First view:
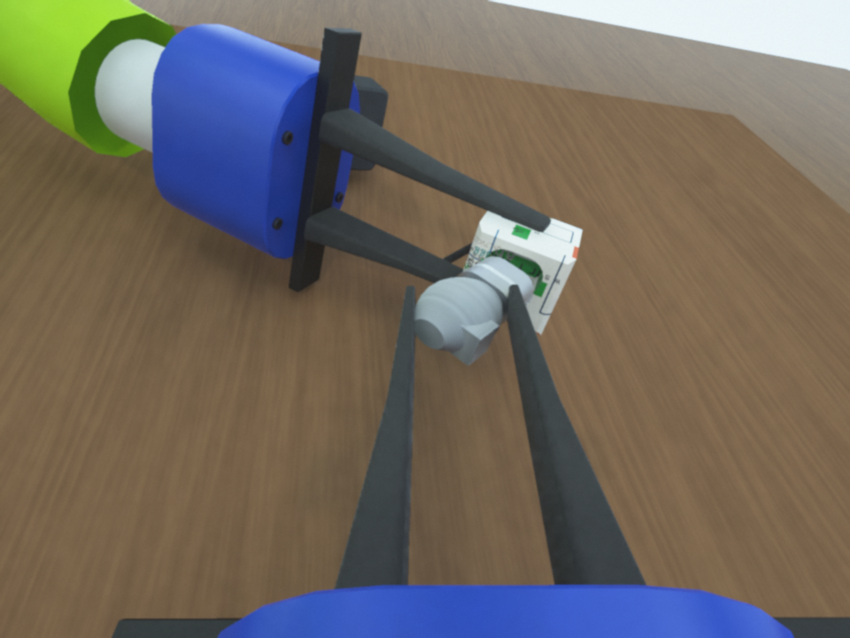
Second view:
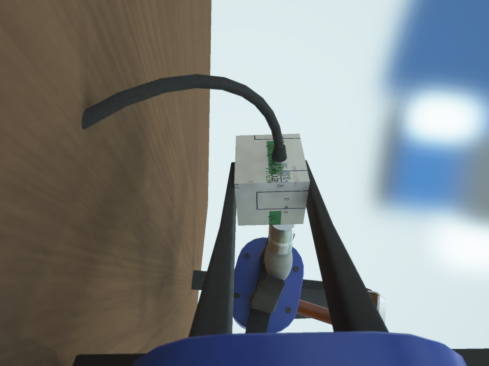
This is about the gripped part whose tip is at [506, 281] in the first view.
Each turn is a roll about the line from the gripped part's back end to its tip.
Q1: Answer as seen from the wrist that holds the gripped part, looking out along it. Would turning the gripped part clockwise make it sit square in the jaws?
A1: no
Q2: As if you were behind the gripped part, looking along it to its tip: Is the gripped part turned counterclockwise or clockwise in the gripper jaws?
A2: clockwise
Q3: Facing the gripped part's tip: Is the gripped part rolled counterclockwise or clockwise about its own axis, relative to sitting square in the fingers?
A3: counterclockwise
